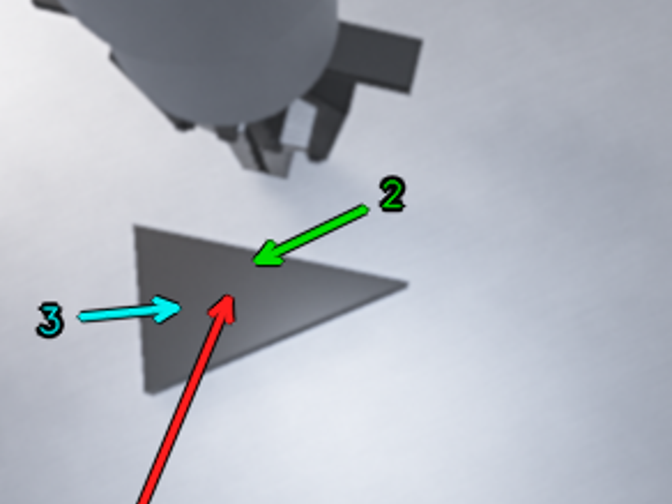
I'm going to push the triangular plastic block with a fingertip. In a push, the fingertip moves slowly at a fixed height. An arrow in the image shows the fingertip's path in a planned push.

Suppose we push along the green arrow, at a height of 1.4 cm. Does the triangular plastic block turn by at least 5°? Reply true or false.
false
